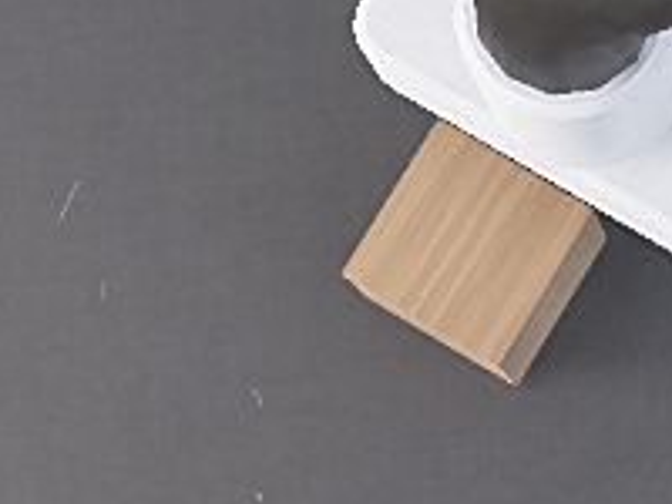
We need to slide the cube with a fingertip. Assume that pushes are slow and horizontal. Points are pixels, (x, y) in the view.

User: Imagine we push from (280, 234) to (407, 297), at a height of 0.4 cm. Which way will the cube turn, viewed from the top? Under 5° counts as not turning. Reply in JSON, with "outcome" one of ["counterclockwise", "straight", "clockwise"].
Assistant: {"outcome": "counterclockwise"}
